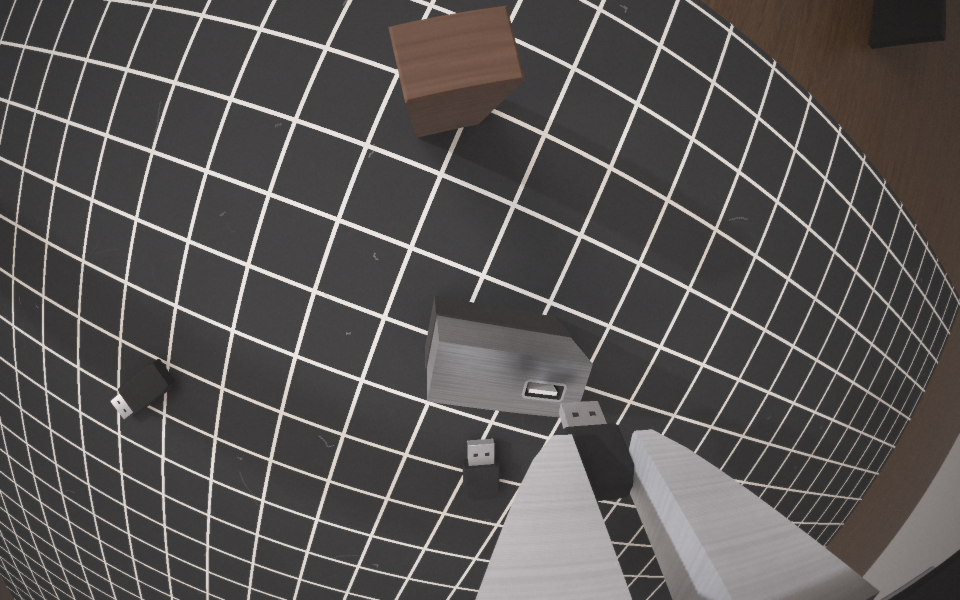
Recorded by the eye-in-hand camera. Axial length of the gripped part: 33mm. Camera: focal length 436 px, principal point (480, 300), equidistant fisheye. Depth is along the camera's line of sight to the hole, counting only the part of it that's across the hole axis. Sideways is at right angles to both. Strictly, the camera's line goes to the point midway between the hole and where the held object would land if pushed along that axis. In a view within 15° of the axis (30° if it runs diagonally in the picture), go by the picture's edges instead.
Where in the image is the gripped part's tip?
(578, 406)
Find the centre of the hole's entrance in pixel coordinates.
(544, 391)
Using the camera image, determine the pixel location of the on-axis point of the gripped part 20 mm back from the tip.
(595, 455)
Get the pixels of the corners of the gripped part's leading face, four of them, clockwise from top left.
(560, 402), (597, 400), (595, 410), (558, 412)
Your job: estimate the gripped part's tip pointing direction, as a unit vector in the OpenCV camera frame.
[-0.07, -0.49, 0.87]
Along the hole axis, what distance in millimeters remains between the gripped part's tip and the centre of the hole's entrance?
9.6 mm
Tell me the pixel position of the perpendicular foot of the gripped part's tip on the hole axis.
(552, 405)
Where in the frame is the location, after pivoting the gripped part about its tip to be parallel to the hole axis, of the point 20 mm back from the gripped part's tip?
(600, 442)
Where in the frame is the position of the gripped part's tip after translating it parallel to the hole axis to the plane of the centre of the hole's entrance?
(569, 392)
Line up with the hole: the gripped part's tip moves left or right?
Left
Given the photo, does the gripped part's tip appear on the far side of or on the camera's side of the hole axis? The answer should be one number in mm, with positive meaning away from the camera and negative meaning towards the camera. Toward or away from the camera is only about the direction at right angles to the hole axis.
+5.2
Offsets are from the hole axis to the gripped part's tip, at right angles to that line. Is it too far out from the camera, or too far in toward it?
Too far out from the camera, 5.2 mm.
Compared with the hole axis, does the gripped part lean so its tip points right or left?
Right
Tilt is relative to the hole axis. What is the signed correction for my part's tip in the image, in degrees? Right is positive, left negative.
-9°
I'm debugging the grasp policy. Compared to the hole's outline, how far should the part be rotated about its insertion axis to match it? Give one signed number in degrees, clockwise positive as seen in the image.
11°
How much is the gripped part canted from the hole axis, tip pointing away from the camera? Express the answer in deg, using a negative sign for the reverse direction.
-10
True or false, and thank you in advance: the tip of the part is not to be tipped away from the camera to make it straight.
False
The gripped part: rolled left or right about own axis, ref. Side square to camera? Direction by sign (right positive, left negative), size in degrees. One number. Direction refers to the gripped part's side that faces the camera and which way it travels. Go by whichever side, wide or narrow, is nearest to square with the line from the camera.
+24
